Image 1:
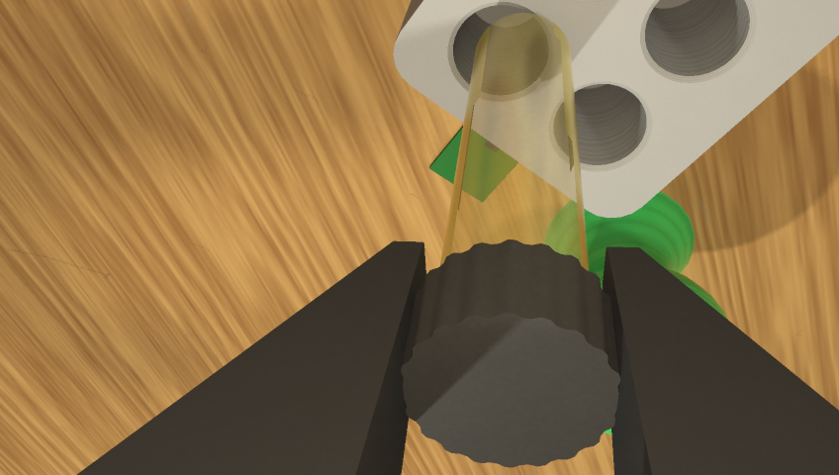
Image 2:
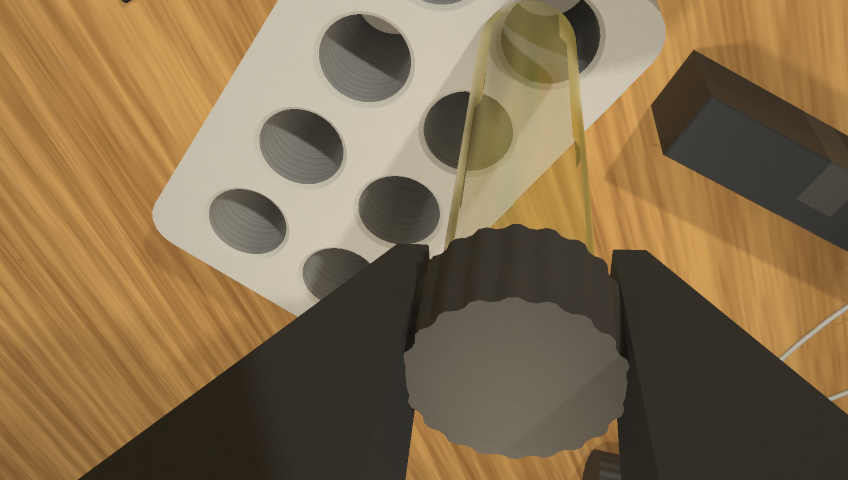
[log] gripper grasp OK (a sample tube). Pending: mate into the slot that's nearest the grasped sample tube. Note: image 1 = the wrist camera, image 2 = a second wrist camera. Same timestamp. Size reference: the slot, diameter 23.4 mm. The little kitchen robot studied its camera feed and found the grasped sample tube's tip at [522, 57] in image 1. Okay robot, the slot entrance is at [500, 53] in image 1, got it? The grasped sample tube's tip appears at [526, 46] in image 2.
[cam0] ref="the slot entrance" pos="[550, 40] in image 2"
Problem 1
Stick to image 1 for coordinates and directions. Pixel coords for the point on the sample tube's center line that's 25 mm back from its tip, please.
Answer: [520, 104]
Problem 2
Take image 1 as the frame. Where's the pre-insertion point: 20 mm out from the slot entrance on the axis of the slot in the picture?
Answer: [496, 89]
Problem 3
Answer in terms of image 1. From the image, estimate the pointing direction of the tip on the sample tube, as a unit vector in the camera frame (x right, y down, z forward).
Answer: [0.12, -0.58, 0.80]
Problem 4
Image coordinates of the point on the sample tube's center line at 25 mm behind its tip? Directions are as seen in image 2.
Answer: [525, 93]
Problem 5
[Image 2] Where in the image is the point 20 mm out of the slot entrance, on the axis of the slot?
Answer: [550, 75]
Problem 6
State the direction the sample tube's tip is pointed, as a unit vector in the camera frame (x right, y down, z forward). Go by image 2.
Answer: [0.12, -0.58, 0.80]
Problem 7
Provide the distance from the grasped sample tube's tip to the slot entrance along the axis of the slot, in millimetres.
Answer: 3.1
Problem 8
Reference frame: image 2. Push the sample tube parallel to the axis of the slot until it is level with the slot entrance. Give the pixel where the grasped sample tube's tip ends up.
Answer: [527, 41]
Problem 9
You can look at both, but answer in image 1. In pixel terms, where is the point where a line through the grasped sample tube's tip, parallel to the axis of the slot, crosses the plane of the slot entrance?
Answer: [522, 52]
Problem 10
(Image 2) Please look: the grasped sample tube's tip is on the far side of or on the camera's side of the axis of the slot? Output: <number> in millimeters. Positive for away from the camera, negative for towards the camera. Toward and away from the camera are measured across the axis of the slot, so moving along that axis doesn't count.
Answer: 0.2
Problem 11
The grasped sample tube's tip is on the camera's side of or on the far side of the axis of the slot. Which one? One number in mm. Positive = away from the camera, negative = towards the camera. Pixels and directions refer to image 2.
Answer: 0.2
